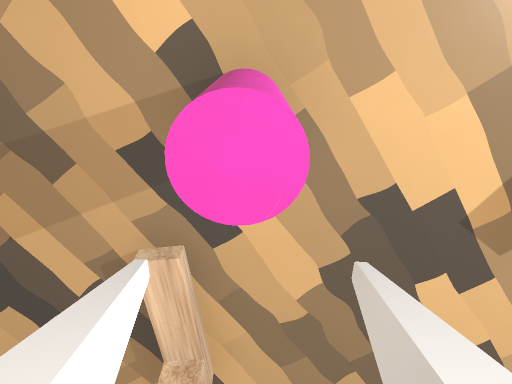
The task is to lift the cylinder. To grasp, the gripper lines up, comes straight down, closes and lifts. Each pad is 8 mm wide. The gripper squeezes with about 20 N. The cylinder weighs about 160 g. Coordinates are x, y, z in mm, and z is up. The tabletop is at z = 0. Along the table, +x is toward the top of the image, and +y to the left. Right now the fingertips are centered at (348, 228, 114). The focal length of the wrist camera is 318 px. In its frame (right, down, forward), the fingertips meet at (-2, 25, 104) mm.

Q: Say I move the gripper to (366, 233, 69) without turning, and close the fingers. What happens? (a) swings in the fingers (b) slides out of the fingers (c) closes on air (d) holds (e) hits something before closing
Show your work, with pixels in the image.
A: Open fingertips: (162, 169) and (317, 171)
Their height above the table: 69 mm
Way in: clear.
The fingers overlap it by 28 mm from their tips.
Width at the pads: 47 mm
Once gripped, the pads press on it about 5° from head-on.
Weight: about 160 g
Center of mass: (242, 129), 13 mm horizontally from the middle of where it's gripped
The pads can hold that.
Answer: d
